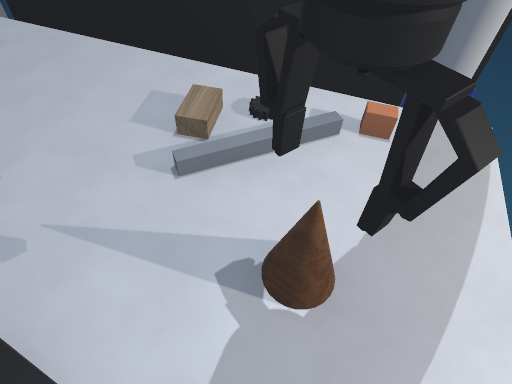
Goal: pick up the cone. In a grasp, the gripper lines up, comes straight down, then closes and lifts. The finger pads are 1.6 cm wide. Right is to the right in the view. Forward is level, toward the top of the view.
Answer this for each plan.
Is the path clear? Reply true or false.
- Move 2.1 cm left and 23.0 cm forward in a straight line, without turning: true
